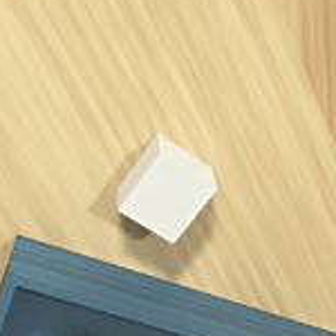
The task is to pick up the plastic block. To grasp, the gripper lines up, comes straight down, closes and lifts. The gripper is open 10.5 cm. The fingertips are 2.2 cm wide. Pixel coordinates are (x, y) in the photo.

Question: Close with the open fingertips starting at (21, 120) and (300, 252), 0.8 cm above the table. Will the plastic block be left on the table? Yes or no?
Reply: No
